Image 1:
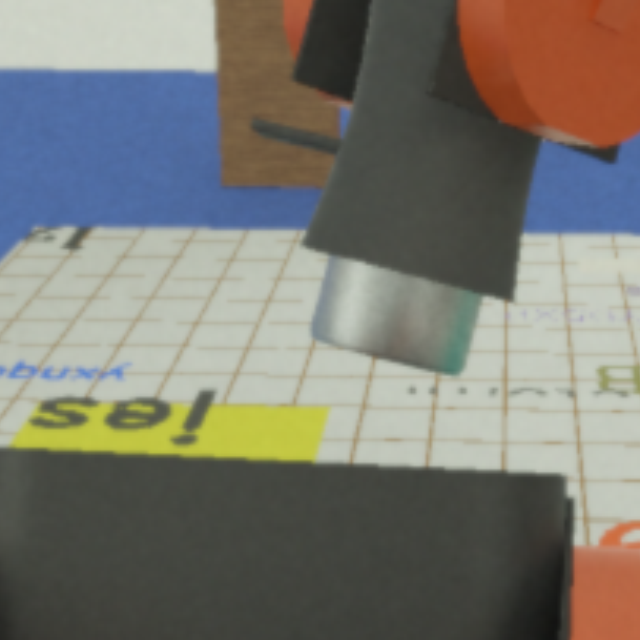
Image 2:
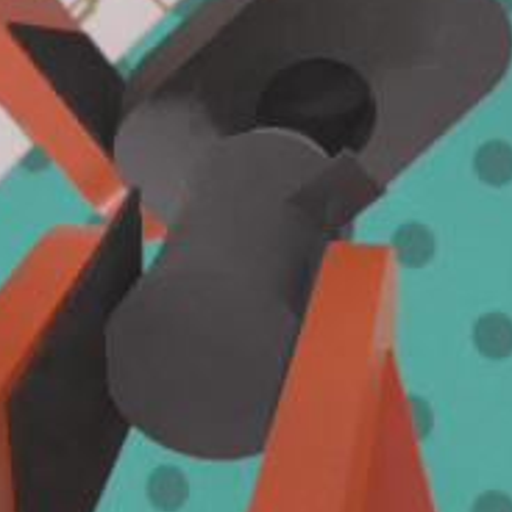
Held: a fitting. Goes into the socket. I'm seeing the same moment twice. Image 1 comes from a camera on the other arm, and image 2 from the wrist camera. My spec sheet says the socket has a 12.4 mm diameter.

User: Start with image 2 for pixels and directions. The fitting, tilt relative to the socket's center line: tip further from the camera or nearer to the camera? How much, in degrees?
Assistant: nearer, 2°
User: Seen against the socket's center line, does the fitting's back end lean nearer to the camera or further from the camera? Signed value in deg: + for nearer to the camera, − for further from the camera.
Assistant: -2
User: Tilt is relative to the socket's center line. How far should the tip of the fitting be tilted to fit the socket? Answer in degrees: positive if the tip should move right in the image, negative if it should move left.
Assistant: -14°
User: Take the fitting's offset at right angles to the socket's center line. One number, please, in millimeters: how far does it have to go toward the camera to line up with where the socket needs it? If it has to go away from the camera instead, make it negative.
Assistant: +3 mm
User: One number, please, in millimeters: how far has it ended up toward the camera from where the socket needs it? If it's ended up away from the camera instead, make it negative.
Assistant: -3 mm
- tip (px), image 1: (385, 356)
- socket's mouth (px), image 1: (305, 462)
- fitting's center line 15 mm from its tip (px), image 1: (436, 163)
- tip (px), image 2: (277, 181)
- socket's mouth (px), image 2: (316, 115)
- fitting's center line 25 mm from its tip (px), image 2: (219, 337)
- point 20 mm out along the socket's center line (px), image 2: (334, 200)
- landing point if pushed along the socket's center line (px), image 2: (274, 148)
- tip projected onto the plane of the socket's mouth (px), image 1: (379, 465)
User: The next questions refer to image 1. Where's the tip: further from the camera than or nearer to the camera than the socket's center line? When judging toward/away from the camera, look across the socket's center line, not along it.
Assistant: nearer
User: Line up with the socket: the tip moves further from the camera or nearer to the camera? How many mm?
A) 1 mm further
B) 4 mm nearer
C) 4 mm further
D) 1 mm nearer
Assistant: A
